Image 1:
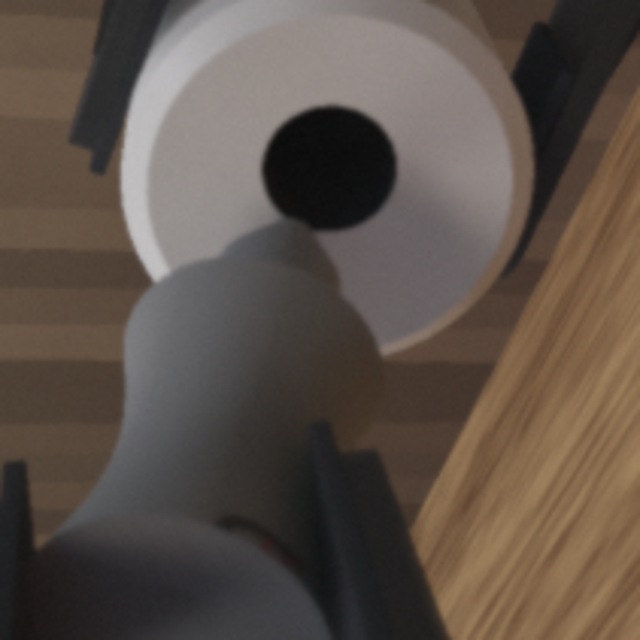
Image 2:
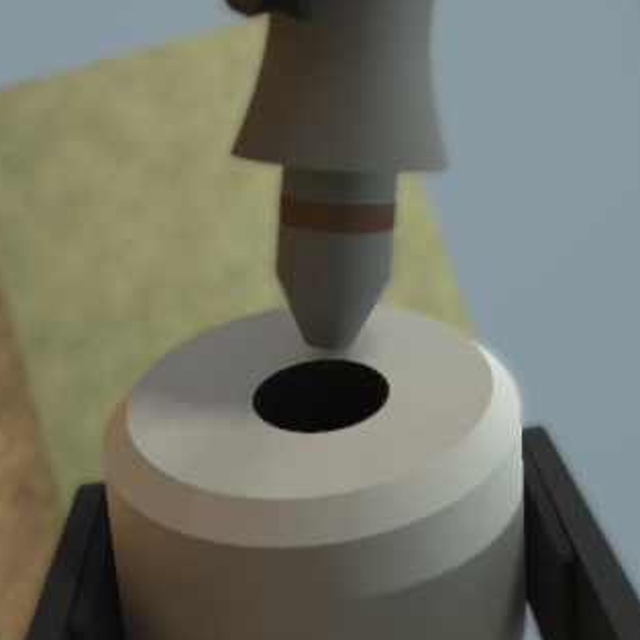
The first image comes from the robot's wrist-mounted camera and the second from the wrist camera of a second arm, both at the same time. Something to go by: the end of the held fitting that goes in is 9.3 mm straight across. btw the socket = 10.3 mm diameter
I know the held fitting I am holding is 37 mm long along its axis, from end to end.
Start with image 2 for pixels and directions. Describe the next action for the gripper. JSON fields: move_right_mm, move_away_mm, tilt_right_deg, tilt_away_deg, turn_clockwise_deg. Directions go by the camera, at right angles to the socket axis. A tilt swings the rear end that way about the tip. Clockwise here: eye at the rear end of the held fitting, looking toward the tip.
{"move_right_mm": -0.8, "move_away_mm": -5.9, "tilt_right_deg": -8, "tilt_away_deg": -13, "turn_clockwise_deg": 0}
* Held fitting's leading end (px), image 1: (290, 240)
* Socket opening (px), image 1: (329, 169)
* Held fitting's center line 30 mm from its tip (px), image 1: (201, 540)
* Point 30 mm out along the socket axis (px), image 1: (363, 385)
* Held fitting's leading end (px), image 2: (328, 342)
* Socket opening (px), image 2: (321, 393)
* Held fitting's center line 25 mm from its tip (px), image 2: (349, 30)
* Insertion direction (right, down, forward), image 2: [0.05, 0.97, 0.22]
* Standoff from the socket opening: 1.0 mm
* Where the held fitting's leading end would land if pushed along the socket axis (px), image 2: (329, 353)
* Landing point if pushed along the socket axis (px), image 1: (290, 234)
